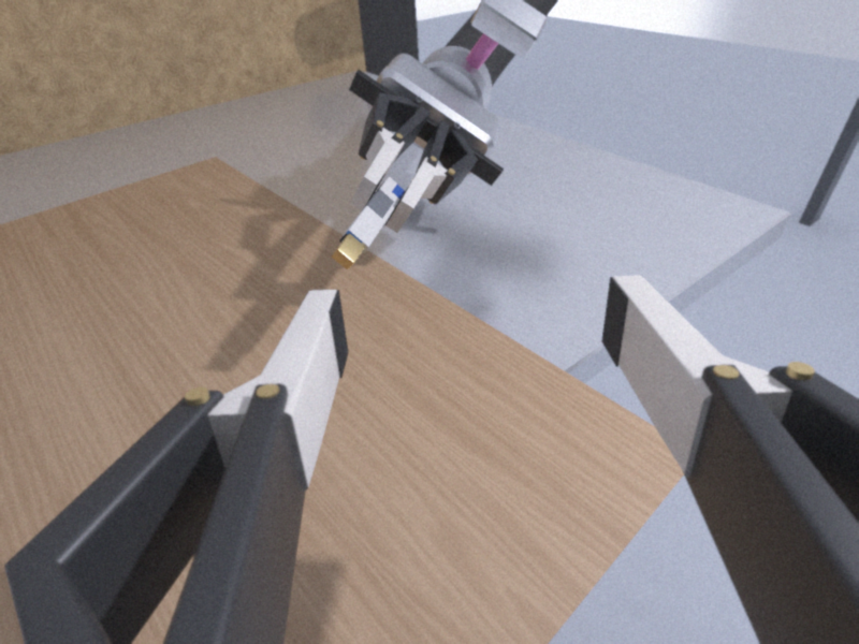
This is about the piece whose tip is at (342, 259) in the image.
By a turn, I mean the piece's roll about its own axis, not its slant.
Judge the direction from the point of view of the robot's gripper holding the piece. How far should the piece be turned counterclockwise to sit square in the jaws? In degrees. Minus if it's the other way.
-10
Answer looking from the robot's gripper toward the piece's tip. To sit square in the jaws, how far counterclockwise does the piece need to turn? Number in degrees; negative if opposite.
-10
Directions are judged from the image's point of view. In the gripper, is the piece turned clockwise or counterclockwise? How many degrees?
Clockwise, 10°
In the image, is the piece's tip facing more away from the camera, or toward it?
Toward
